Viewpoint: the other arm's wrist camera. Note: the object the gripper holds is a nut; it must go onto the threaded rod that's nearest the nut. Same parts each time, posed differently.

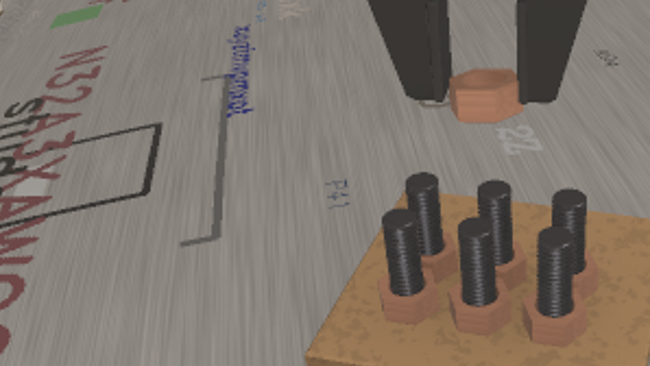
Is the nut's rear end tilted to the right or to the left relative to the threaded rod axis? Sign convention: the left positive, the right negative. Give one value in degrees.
3

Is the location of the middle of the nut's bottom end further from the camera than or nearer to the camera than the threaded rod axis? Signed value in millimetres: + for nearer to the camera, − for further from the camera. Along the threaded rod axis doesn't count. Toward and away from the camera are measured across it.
-1.1
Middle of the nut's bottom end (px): [486, 111]
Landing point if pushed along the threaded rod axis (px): [491, 222]

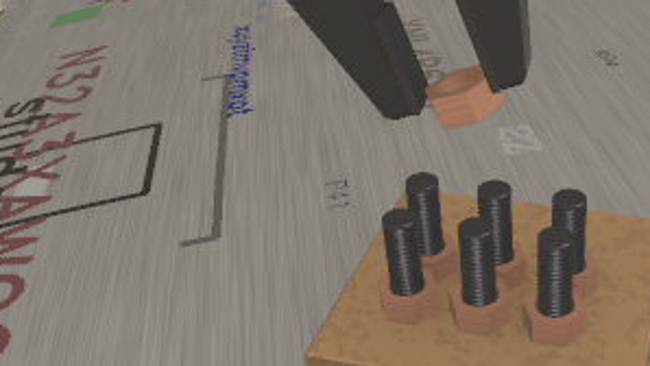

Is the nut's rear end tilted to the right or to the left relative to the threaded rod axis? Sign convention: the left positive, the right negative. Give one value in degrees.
18

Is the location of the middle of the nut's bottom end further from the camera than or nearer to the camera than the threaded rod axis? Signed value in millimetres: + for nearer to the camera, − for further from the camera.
0.1
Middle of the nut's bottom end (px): [470, 111]
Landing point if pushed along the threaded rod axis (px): [476, 226]

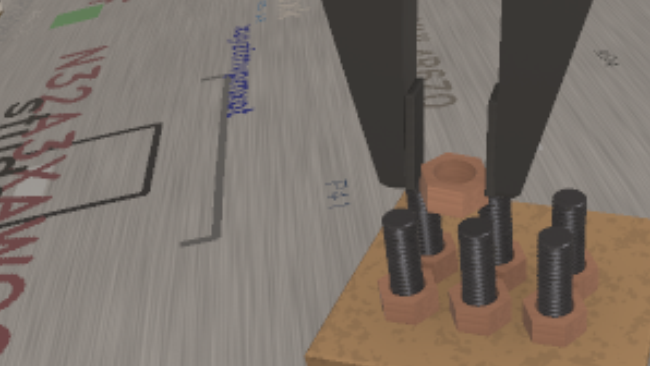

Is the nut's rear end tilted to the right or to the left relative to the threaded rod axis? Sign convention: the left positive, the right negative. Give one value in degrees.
-5

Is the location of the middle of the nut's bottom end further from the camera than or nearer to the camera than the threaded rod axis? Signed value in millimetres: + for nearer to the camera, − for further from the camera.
-1.0
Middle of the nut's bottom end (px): [453, 198]
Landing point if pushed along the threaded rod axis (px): [455, 224]
